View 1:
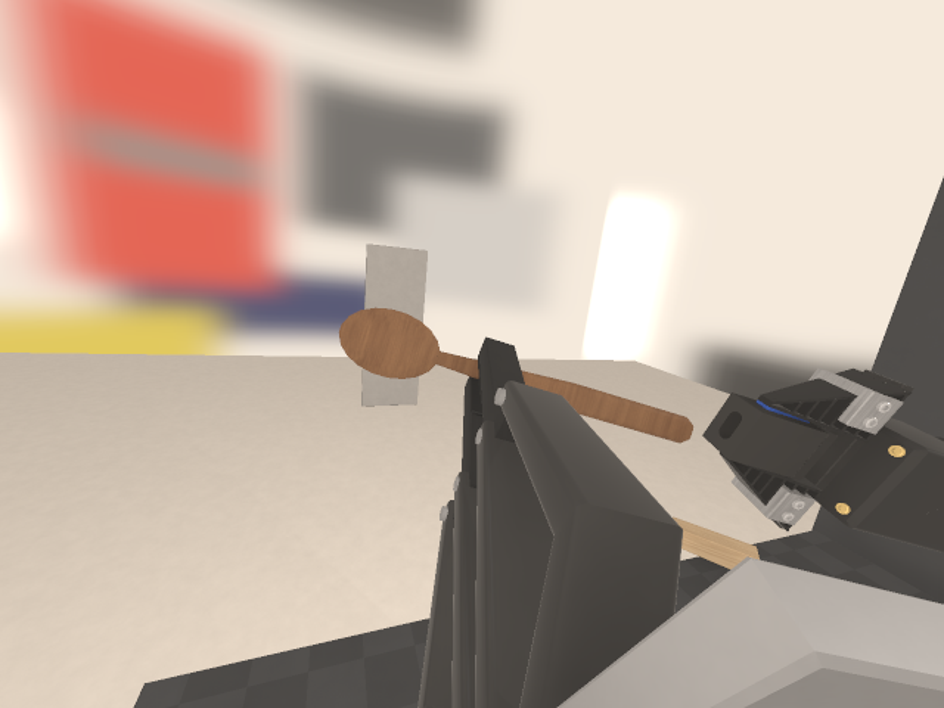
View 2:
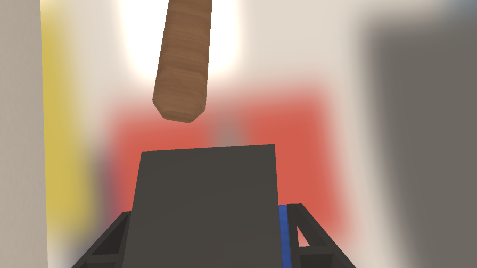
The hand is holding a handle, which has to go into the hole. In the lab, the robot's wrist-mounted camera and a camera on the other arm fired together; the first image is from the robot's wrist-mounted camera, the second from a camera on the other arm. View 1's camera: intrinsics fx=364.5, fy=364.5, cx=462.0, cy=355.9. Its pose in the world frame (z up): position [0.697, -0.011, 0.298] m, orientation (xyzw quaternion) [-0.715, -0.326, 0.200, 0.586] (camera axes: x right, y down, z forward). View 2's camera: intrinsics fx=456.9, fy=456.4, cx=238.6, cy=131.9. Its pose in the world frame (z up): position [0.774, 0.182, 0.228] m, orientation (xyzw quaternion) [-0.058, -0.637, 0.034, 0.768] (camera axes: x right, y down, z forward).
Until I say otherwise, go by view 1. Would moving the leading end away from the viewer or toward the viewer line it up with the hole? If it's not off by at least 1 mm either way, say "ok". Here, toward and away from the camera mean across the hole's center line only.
Toward

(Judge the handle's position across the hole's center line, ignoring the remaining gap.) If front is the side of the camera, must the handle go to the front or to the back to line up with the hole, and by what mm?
To the front, 3.1 mm.

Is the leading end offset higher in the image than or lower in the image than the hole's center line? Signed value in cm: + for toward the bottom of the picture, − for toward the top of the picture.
0.86

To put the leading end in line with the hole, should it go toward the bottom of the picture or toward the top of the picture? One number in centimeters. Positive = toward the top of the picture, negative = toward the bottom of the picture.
0.86

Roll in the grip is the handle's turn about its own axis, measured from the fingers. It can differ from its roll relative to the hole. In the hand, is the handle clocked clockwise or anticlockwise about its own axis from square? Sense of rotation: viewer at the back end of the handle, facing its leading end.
Anticlockwise

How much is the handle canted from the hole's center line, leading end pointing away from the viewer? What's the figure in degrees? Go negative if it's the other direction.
0

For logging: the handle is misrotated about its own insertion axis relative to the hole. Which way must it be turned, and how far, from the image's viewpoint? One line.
clockwise 21 degrees

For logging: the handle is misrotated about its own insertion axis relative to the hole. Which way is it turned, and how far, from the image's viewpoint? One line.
counterclockwise 21 degrees
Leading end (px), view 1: (689,432)
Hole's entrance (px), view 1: (730,425)
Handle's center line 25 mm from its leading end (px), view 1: (643,418)
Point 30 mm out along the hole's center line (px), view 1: (675,408)
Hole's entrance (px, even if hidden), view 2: (214,174)
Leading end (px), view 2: (177,116)
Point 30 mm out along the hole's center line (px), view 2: (218,75)
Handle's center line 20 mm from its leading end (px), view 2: (184,59)
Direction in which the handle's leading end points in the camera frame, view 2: [0.00, 0.78, -0.63]
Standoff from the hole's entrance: 1.68 cm
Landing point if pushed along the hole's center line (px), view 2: (171,176)
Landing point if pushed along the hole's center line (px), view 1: (719,440)
